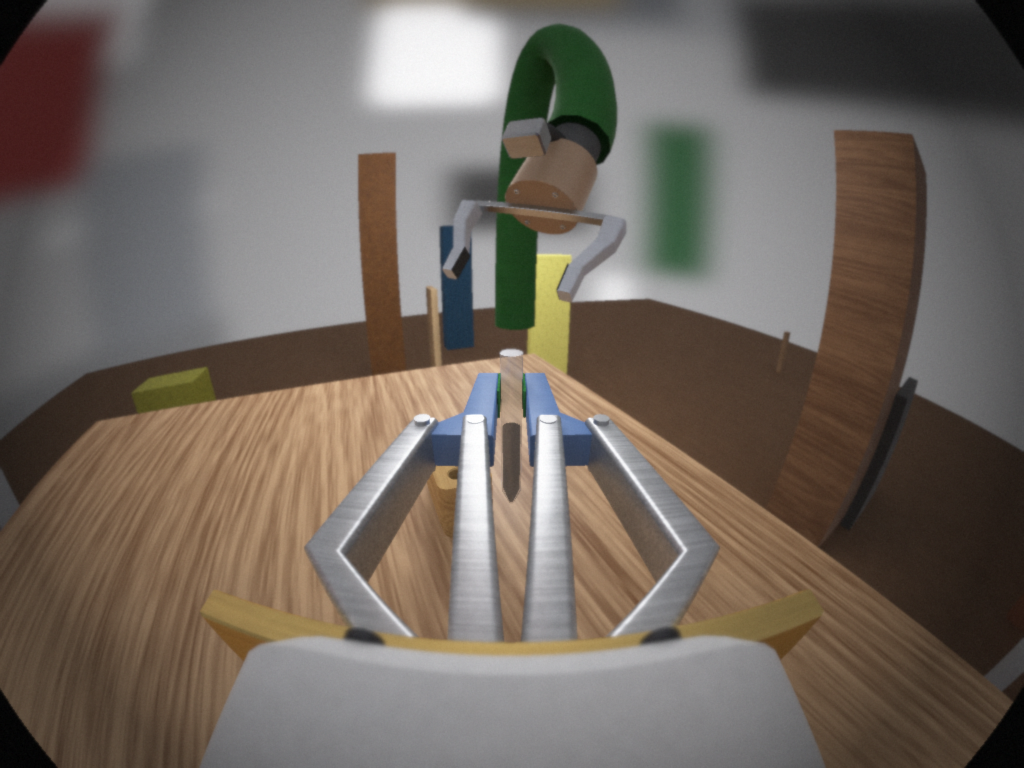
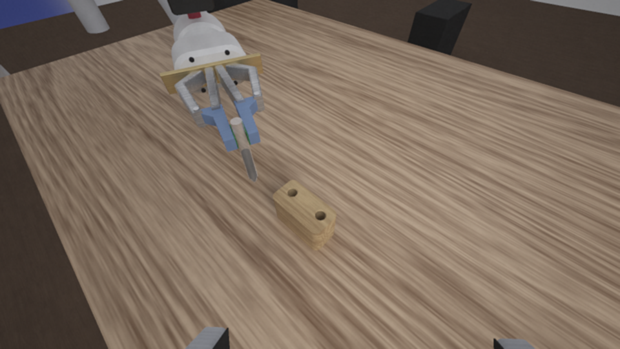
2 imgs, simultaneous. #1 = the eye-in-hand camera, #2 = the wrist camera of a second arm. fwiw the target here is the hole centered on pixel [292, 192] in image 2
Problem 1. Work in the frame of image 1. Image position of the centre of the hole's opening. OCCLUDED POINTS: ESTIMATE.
[457, 473]

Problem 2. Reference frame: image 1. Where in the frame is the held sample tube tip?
[511, 502]

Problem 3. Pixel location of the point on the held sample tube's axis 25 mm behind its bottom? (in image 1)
[511, 456]

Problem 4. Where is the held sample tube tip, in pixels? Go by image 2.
[254, 181]

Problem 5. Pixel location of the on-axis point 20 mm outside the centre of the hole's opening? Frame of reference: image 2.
[290, 178]

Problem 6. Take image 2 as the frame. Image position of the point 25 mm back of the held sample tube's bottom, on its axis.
[249, 163]

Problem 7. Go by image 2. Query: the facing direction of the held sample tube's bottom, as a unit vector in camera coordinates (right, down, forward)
[0.02, 0.64, 0.77]

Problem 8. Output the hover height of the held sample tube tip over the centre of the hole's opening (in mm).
2.3

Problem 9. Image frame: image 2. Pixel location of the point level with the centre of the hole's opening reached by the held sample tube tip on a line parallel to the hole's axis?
[255, 183]

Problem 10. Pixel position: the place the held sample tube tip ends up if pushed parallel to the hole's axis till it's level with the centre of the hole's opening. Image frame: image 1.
[511, 505]

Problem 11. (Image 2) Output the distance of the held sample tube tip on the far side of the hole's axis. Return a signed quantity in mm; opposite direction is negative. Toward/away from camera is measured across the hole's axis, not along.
19.8

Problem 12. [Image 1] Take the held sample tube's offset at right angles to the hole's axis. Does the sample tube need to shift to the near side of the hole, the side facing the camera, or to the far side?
far

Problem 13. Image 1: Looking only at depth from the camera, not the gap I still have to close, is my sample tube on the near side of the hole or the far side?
It's on the near side.

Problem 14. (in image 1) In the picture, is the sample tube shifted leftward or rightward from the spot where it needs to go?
It's shifted rightward.

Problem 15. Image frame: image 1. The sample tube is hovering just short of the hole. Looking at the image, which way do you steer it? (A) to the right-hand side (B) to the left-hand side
B
